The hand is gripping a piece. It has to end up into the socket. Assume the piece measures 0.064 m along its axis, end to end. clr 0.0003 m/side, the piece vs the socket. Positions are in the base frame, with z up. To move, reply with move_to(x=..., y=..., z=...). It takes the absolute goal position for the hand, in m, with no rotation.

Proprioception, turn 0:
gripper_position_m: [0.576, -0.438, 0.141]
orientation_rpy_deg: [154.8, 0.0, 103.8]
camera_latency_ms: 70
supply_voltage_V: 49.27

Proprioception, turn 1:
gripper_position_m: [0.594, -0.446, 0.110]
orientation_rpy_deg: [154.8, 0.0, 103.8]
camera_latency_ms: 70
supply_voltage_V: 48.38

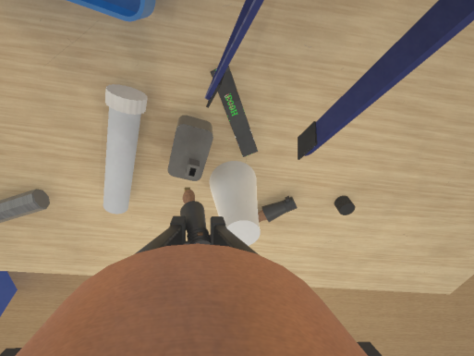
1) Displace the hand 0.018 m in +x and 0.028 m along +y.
move_to(x=0.612, y=-0.418, z=0.110)
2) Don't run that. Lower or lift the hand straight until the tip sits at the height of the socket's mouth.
move_to(x=0.594, y=-0.446, z=0.079)
